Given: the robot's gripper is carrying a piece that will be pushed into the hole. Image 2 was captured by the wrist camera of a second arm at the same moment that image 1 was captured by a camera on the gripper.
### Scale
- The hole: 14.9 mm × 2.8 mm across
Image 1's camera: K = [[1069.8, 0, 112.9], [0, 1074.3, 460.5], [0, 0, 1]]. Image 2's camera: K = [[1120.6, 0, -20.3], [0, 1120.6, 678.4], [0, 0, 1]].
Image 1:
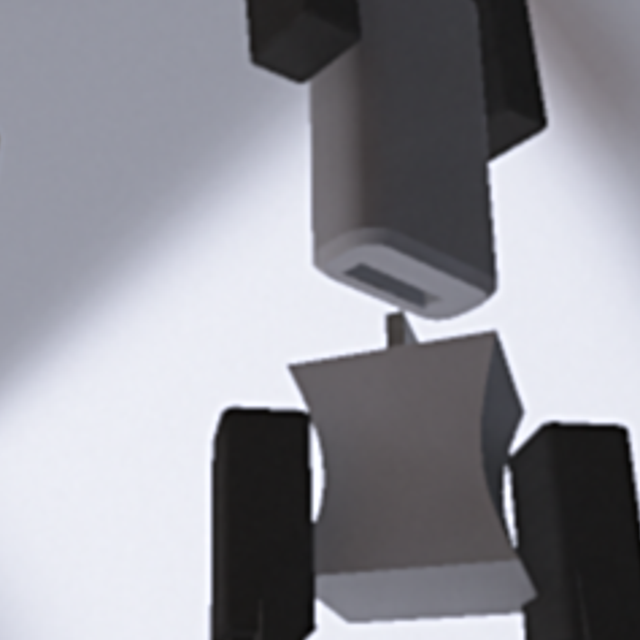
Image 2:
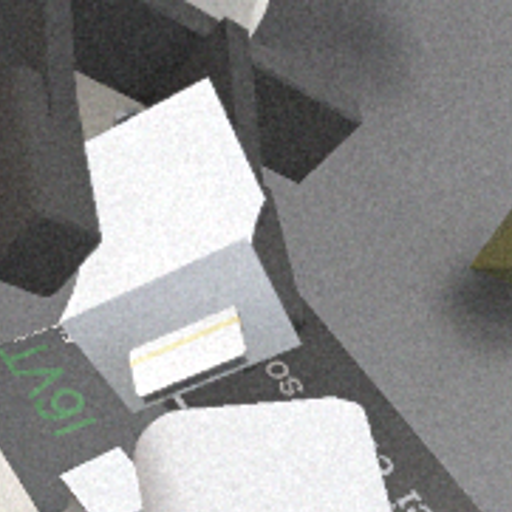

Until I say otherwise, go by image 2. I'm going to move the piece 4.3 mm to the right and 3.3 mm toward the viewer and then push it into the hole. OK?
No. Roll the piece 30° anticlockwise, as seen from its tail end. Then make that move, and slide it straight in.
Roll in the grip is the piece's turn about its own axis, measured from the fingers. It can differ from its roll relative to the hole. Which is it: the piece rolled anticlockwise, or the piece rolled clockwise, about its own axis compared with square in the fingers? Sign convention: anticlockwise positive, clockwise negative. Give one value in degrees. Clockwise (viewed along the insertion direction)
28
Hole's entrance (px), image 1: (394, 287)
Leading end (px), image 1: (406, 336)
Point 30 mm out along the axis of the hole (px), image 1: (403, 505)
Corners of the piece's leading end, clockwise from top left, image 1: (385, 313), (403, 310), (426, 357), (410, 360)
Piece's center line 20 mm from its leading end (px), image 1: (416, 490)
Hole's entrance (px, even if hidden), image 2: (240, 423)
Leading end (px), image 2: (193, 379)
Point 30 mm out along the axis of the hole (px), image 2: (197, 226)
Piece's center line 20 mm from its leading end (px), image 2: (167, 256)
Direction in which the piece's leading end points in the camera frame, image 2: [0.10, 0.92, -0.38]
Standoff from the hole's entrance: 9.9 mm
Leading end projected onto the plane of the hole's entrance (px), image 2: (207, 446)
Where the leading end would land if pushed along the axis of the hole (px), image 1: (403, 265)
